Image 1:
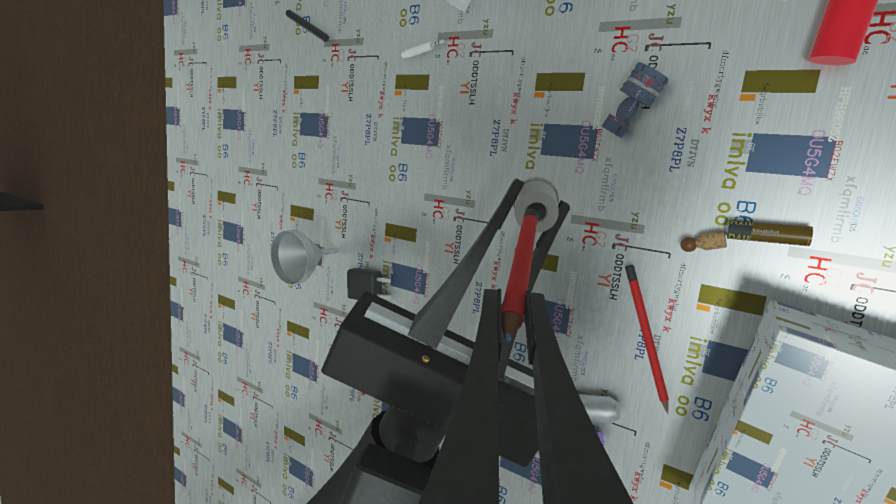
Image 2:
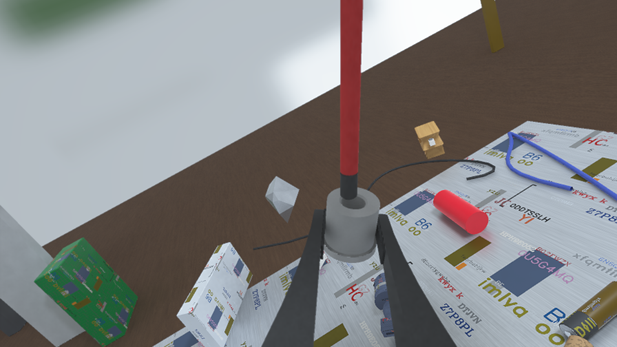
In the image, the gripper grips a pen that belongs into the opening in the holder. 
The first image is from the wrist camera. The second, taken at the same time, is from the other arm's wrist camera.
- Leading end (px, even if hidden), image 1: [531, 214]
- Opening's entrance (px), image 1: [536, 212]
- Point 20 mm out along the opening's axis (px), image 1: [537, 225]
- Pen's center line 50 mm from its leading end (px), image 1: [524, 247]
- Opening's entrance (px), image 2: [353, 200]
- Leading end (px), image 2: [348, 196]
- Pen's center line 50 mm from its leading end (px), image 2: [350, 82]
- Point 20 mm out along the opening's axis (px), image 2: [358, 161]
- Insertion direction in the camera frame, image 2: [-0.03, 0.86, 0.50]
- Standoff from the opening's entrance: 3.2 mm
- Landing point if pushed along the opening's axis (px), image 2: [348, 202]
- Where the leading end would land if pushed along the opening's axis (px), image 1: [531, 212]
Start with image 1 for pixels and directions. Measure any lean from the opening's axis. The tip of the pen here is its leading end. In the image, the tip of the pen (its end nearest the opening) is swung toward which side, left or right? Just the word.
right
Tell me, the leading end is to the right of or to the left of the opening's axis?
Left
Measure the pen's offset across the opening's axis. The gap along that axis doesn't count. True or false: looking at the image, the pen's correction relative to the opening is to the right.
True
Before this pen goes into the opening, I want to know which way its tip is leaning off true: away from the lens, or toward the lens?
Away from the lens
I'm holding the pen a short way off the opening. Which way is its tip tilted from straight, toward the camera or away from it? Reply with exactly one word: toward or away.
away
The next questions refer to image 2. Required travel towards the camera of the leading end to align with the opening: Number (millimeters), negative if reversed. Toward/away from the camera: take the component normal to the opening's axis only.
-1.6
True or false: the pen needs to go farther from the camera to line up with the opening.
True
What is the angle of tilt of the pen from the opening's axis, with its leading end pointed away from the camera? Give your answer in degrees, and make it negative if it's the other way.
0
